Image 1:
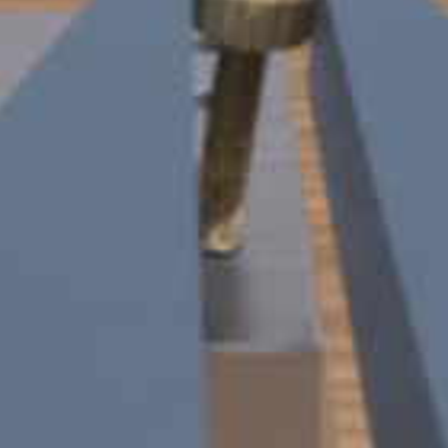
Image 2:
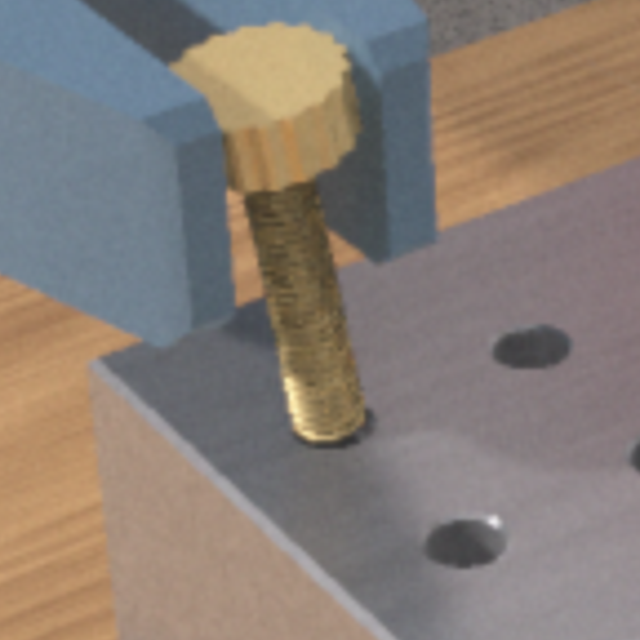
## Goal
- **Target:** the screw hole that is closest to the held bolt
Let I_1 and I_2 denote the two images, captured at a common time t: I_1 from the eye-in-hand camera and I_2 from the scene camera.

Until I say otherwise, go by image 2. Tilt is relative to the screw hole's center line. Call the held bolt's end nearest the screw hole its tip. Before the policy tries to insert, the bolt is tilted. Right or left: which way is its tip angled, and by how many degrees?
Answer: Right, 7 degrees

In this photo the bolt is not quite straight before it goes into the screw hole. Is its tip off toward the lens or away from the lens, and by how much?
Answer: Away from the lens, 4°

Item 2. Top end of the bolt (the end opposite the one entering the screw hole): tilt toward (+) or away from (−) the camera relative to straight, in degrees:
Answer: 4°

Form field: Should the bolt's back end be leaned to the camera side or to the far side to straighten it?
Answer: The back end should be leaned 4° to the far side.
